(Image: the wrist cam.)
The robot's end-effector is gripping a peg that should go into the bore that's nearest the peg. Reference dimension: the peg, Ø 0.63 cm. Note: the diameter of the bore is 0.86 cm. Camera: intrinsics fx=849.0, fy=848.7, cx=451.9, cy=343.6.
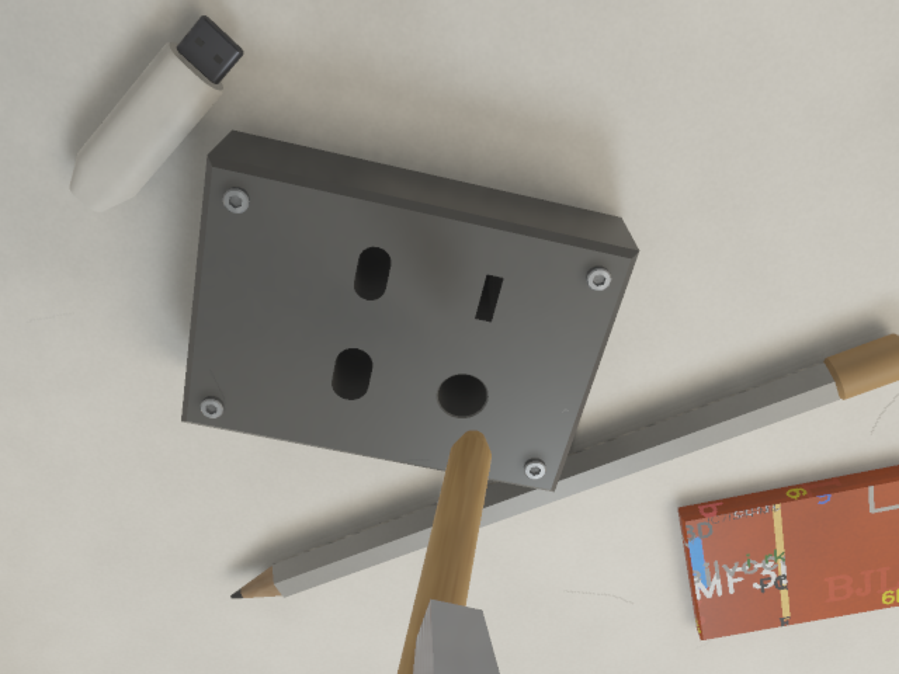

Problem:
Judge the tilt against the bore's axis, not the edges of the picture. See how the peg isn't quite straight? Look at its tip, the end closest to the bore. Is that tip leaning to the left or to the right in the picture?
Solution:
Right
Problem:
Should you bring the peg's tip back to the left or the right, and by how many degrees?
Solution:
The left, 8.7°
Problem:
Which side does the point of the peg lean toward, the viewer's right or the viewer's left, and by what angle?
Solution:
The viewer's right, 8.7°
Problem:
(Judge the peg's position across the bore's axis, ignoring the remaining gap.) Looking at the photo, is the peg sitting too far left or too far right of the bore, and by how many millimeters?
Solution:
Too far right, 1.7 mm
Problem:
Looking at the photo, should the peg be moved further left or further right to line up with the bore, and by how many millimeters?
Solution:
Further left, 1.7 mm
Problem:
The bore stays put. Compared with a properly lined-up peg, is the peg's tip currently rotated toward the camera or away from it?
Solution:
The tip is rotated 4.5° toward the camera.
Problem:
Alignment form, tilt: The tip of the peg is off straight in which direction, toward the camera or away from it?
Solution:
The tip is off straight by 4.5° toward the camera.
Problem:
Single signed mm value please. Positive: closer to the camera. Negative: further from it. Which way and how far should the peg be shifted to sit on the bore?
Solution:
-2.7
